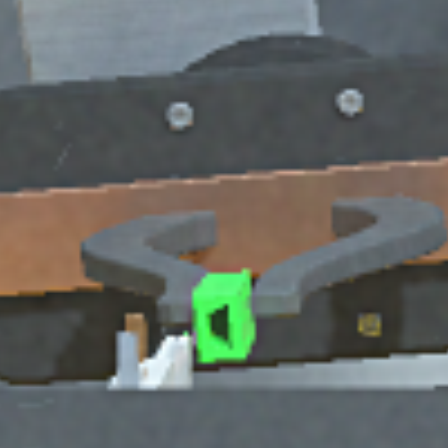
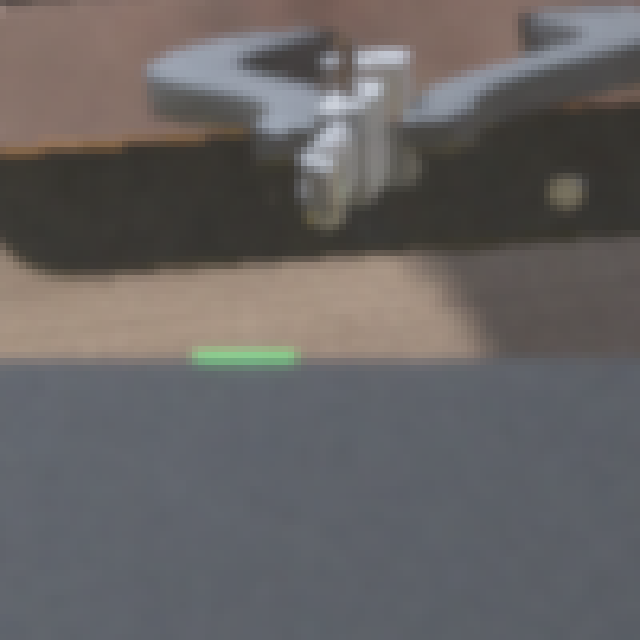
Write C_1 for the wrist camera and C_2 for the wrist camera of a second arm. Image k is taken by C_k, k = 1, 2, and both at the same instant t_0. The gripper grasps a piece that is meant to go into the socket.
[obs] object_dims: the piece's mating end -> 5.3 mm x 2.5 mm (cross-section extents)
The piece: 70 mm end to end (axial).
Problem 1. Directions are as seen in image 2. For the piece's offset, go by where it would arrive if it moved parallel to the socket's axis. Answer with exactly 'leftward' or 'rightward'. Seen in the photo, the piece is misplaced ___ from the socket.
leftward
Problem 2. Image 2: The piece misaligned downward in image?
No
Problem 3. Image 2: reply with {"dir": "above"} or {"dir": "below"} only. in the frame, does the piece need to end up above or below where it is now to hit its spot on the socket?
{"dir": "below"}
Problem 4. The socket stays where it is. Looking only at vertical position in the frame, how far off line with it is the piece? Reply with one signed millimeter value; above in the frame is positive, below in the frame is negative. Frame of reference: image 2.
+6.7 mm
